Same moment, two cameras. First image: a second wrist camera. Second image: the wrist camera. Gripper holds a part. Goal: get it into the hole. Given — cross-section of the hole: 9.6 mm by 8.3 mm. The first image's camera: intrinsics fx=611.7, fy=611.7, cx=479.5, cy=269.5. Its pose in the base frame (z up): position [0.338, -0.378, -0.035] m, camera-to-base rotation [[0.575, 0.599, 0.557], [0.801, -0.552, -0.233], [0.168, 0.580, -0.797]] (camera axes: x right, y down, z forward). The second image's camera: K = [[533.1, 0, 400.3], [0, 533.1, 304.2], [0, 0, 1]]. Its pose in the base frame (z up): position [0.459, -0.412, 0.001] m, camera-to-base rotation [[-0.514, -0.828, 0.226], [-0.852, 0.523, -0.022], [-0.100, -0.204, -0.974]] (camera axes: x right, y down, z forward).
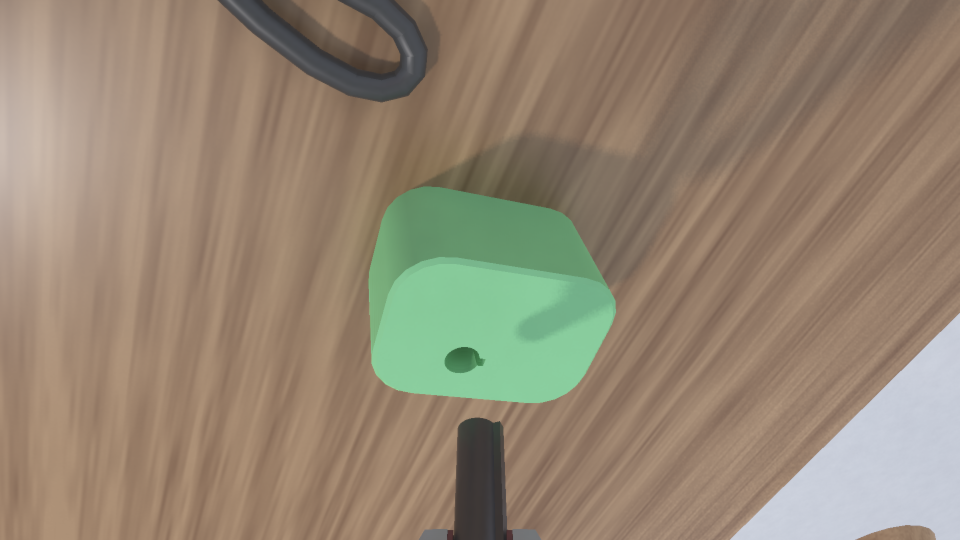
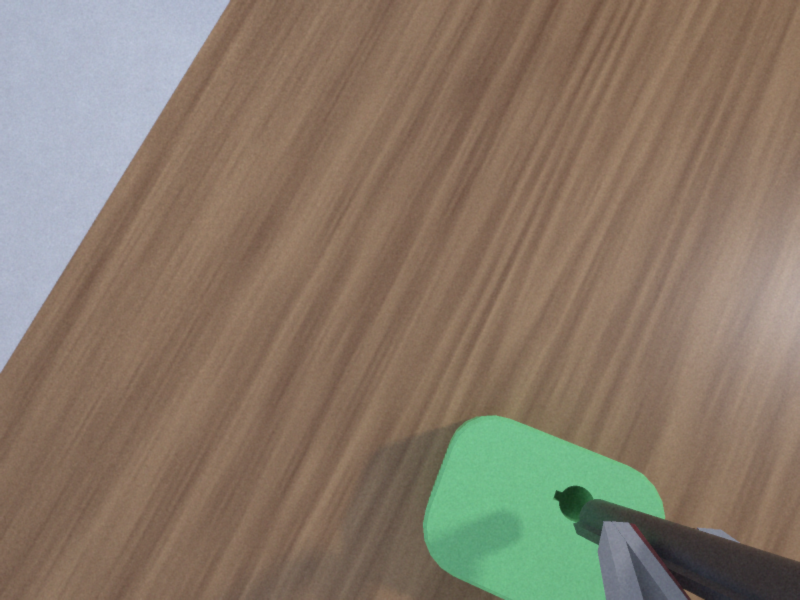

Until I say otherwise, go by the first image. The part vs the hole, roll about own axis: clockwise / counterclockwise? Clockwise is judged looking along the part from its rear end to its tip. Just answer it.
Counterclockwise

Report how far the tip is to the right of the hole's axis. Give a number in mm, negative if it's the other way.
0

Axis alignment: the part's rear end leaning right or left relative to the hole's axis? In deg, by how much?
Left, 9.8°

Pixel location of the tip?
[477, 430]

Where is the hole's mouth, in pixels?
[462, 360]

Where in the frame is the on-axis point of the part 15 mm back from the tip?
[476, 496]

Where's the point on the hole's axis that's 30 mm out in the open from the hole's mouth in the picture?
[484, 469]

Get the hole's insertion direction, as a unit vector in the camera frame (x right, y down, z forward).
[-0.17, -0.58, 0.80]

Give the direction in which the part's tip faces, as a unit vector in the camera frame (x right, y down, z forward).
[0.00, -0.61, 0.79]

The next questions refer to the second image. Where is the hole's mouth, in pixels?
[576, 503]

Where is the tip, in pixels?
[598, 519]

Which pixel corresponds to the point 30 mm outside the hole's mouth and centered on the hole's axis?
[612, 529]

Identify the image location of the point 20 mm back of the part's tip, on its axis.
[651, 541]

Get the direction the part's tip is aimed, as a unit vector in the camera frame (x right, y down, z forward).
[-0.07, 0.22, 0.97]

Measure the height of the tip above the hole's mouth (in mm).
20 mm

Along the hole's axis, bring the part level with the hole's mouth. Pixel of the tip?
[576, 503]

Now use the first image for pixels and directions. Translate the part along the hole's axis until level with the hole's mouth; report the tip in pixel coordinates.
[462, 360]
